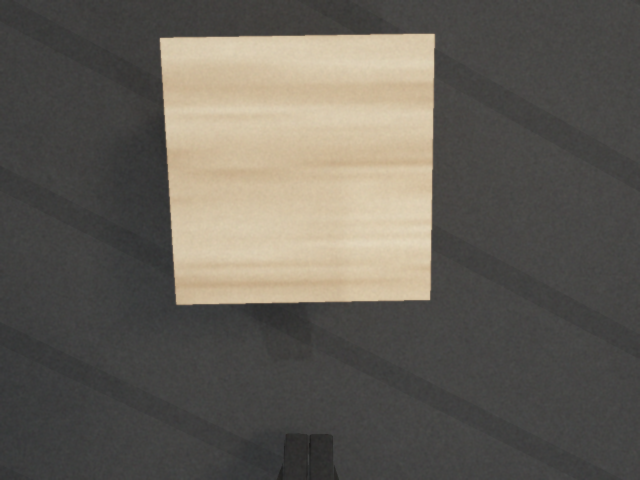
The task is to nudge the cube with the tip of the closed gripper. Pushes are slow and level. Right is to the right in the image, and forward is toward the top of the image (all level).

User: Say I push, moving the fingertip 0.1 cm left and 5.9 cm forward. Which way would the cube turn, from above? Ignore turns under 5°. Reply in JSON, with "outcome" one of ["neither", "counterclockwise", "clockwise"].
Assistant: {"outcome": "neither"}
